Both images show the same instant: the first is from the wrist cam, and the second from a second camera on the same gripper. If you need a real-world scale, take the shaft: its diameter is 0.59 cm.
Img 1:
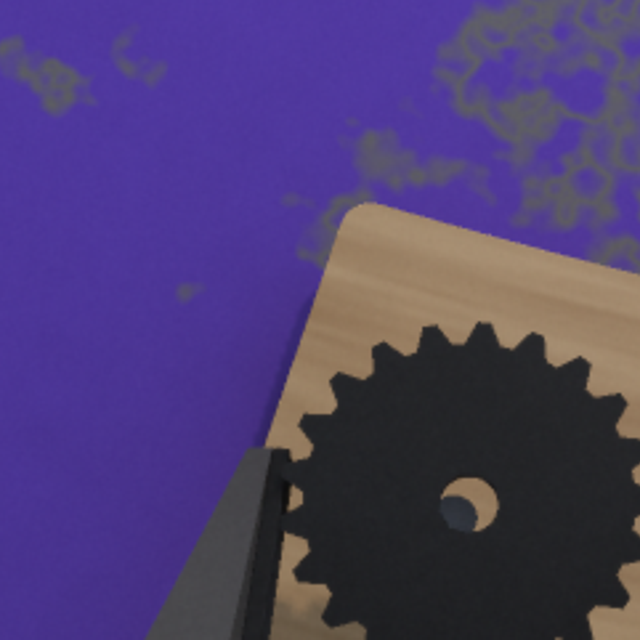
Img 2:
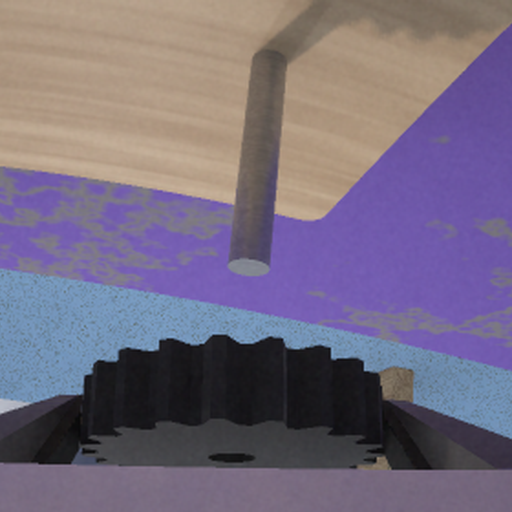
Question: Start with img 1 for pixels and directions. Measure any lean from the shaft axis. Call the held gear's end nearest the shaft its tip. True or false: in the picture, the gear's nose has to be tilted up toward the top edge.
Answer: False
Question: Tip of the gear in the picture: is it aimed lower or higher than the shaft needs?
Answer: higher
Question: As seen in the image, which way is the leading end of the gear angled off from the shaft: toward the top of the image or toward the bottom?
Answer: top
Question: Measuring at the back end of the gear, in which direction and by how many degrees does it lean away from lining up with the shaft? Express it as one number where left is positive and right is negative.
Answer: +5°
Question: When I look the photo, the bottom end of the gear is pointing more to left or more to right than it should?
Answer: right
